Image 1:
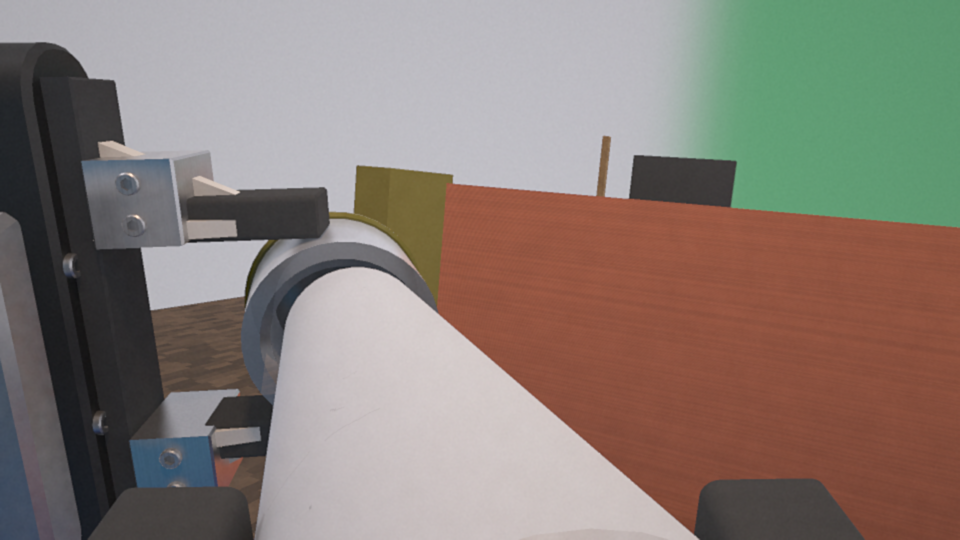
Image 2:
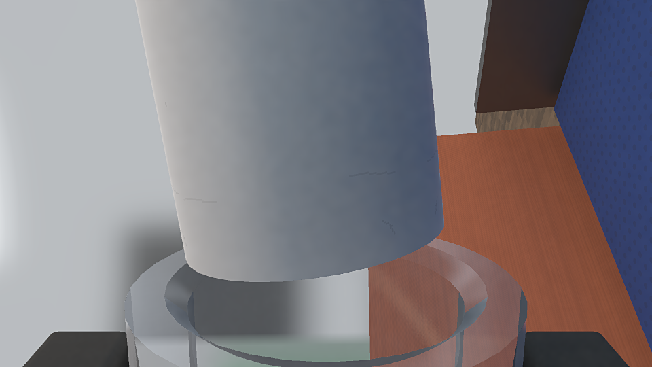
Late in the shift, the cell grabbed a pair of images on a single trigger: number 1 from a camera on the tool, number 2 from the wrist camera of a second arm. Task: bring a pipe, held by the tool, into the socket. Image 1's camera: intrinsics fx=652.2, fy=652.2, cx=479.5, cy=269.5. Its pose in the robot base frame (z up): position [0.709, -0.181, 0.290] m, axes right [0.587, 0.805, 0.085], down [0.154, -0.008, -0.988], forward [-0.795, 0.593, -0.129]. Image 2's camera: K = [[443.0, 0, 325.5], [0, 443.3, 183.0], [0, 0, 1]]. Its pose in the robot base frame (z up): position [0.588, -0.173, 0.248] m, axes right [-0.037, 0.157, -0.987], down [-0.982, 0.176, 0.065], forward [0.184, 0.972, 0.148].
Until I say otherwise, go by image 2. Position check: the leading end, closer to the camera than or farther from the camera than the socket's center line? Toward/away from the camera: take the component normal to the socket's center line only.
farther
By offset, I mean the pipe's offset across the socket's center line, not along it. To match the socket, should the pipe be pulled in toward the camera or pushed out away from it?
Pulled in
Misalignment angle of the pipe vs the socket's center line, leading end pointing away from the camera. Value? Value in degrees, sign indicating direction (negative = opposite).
0
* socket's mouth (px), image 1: (344, 337)
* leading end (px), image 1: (357, 337)
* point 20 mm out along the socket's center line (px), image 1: (351, 374)
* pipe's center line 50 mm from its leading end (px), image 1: (388, 417)
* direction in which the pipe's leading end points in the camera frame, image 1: [-0.26, -0.11, 0.96]
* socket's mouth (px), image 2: (326, 274)
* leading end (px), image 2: (315, 230)
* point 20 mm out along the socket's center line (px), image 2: (326, 88)
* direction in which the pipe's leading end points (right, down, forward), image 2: [0.13, 0.98, 0.17]
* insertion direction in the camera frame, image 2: [0.00, 0.98, 0.18]
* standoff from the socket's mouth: 4.3 mm
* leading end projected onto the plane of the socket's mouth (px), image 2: (315, 266)
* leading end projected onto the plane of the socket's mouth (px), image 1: (355, 330)
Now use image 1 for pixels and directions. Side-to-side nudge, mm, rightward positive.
-2.5 mm
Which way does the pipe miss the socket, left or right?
right
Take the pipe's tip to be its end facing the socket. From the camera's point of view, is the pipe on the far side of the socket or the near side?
The near side
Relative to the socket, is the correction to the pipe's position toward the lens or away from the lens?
Away from the lens
